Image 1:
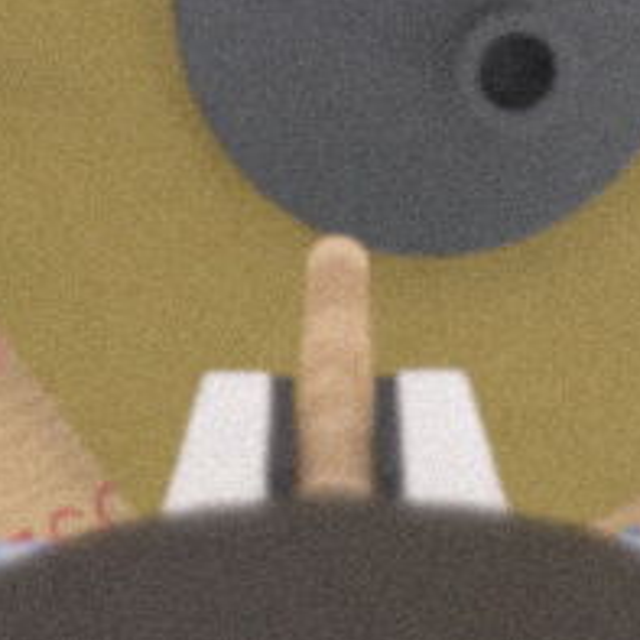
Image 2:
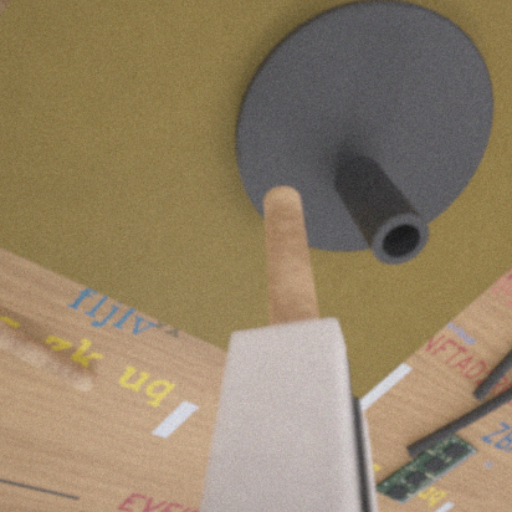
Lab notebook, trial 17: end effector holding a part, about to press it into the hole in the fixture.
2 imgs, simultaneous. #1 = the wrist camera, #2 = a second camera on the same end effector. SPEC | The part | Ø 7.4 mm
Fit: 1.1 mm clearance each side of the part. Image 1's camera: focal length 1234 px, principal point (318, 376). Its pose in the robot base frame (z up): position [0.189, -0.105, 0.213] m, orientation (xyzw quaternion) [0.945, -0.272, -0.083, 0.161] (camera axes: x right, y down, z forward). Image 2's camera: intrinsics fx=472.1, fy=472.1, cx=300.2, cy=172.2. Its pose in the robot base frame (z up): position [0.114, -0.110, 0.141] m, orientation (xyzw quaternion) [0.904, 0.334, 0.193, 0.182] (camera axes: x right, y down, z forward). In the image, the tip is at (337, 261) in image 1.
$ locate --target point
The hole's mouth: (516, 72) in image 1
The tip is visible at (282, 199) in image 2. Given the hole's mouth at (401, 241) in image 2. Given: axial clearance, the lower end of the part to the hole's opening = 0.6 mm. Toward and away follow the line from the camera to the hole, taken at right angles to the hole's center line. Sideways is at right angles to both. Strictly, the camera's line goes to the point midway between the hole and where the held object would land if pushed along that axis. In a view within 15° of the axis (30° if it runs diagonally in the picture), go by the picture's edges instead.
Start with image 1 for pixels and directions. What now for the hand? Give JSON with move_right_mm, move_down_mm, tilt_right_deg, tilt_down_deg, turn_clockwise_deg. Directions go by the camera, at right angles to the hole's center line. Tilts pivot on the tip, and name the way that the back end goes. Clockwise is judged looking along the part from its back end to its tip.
{"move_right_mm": 21.5, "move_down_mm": -23.8, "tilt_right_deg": -3, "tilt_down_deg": -9, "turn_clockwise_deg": 0}
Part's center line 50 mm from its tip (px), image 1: (334, 479)
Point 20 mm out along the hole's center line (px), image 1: (532, 95)
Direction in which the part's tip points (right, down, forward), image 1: [0.02, -0.49, 0.87]
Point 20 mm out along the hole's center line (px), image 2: (443, 300)
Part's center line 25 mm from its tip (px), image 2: (291, 291)
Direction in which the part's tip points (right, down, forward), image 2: [-0.09, -0.54, 0.84]
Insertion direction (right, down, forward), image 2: [-0.23, -0.46, 0.86]
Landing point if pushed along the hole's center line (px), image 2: (281, 198)
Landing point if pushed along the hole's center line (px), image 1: (337, 260)

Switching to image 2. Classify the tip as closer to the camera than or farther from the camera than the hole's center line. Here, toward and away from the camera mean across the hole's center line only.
Closer

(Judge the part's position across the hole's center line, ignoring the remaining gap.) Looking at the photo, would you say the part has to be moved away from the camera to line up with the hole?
Yes

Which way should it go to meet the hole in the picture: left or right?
Right

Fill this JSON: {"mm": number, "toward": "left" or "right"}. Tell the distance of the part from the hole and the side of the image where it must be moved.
{"mm": 18.2, "toward": "right"}
